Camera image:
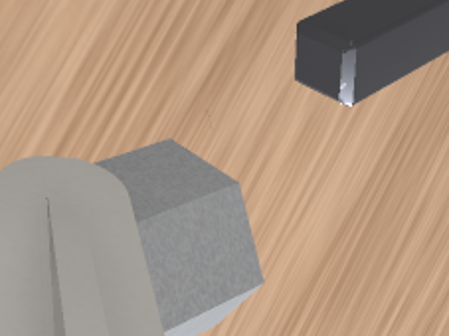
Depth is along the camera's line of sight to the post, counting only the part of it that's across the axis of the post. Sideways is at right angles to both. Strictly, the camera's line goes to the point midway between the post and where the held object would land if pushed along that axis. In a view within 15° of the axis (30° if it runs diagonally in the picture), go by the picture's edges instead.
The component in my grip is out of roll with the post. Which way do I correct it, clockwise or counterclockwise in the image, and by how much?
Counterclockwise, by 31°.
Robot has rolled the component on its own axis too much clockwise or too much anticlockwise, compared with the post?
clockwise
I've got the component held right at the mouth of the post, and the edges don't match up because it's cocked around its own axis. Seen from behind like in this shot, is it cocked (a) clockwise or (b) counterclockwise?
a
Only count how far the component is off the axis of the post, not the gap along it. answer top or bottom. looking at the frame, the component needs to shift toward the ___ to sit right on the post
top
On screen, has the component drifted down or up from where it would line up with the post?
Down
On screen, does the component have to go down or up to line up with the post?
Up
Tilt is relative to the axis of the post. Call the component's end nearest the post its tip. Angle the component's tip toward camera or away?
toward
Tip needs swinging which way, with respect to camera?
Toward the camera.
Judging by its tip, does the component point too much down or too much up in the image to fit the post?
down
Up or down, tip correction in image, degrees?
Up 6°
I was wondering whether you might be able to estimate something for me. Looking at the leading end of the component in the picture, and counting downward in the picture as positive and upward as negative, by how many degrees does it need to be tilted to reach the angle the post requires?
-6°
